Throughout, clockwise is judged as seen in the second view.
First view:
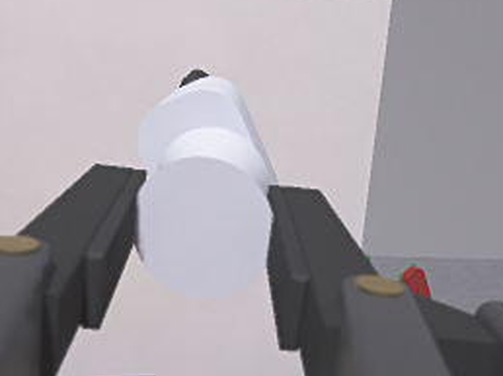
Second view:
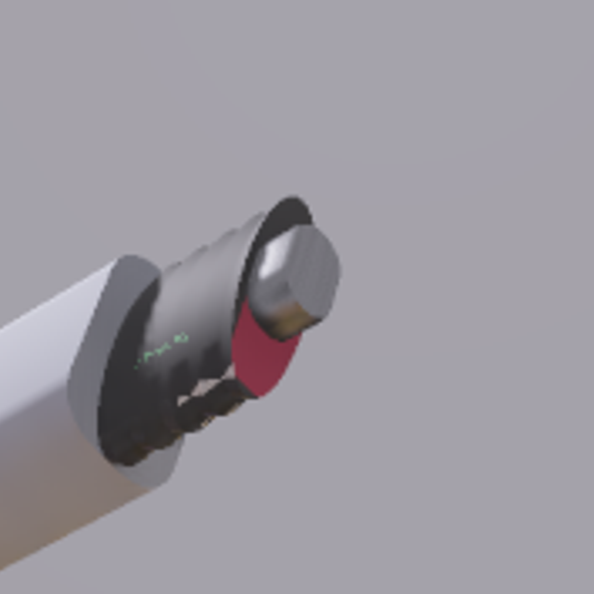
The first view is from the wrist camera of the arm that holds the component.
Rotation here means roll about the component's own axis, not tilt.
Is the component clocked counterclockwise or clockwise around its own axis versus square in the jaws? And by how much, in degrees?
Clockwise, 30°
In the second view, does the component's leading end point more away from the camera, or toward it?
Toward
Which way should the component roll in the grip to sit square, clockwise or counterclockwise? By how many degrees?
Counterclockwise, 30°
